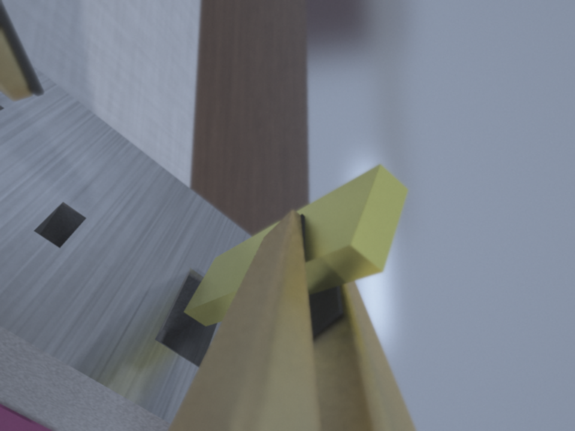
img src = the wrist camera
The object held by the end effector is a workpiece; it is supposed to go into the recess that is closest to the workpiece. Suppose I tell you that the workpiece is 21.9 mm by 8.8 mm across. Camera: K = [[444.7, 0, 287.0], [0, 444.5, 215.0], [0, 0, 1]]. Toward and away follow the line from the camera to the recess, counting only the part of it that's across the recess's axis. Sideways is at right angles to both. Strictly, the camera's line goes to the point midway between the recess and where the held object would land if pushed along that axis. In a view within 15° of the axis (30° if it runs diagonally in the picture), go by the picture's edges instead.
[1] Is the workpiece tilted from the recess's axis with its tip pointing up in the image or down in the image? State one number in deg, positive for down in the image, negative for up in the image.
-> -7
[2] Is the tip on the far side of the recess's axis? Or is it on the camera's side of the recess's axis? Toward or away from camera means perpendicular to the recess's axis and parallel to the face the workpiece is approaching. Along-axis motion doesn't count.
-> far side
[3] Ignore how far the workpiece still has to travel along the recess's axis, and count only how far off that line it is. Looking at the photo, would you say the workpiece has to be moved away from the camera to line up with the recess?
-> No
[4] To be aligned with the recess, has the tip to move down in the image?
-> yes
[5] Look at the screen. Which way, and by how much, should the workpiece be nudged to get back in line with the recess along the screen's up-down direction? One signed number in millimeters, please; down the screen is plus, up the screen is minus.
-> +4 mm
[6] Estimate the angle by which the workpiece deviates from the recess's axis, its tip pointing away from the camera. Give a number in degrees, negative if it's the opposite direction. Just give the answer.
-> 19
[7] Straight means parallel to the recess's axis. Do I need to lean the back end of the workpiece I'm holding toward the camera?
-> No.
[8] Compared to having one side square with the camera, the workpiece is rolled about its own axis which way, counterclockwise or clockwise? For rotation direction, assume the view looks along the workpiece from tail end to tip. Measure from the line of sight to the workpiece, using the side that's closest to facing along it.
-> counterclockwise
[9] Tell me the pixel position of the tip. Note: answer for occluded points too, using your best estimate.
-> [210, 290]
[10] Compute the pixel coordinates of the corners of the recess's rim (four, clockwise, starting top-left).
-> [191, 271], [228, 297], [203, 366], [158, 338]
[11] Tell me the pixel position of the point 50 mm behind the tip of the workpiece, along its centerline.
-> [294, 253]
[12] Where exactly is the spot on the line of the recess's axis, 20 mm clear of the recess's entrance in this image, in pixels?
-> [232, 288]
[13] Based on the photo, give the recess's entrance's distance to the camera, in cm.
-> 15.5 cm
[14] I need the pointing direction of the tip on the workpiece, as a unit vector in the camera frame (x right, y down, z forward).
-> [-0.55, 0.32, 0.77]
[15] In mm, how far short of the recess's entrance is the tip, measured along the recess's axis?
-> 7 mm
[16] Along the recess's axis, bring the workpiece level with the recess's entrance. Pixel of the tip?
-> [199, 299]
